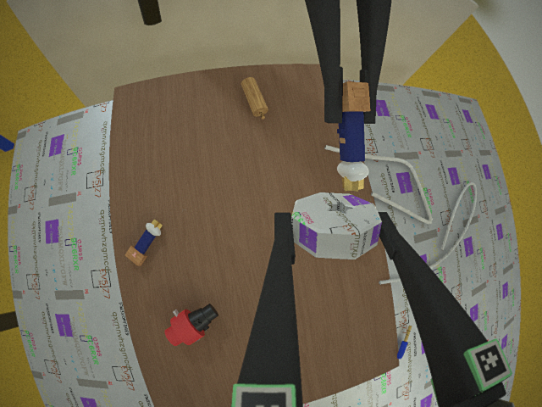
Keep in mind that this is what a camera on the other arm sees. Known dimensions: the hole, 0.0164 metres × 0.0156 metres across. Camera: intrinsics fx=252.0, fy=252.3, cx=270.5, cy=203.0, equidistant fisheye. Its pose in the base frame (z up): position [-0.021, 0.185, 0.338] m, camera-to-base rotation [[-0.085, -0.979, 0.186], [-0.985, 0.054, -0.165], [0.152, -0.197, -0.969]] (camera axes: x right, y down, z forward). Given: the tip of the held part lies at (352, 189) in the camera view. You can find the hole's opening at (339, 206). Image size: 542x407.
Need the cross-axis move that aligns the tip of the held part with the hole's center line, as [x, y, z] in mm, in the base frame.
[-12.1, 18.2, 15.2]
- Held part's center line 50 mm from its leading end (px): (350, 111)
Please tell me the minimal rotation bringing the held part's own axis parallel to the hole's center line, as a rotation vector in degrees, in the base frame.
[1, -9, -1]
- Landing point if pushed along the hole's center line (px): (352, 191)
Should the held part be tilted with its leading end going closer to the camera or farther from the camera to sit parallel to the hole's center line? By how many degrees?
Farther, 7°
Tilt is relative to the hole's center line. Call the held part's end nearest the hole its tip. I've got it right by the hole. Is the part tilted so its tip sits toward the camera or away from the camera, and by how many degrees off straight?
Tip toward the camera, 7°
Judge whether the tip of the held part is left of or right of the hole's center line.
Right
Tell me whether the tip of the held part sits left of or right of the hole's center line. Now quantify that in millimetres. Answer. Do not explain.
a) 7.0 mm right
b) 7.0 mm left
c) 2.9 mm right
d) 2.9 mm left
a
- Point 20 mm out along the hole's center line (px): (342, 173)
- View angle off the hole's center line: 65°
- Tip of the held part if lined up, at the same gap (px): (339, 204)
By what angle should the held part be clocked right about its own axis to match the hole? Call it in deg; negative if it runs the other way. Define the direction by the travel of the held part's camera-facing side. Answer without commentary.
0
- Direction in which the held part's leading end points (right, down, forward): [0.08, 0.96, 0.28]
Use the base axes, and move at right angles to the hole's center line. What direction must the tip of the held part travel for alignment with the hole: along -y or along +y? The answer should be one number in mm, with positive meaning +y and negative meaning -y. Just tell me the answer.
18.2
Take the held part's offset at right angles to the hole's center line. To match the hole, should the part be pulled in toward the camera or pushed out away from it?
Pulled in
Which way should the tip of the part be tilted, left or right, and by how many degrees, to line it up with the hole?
Left, 5 degrees
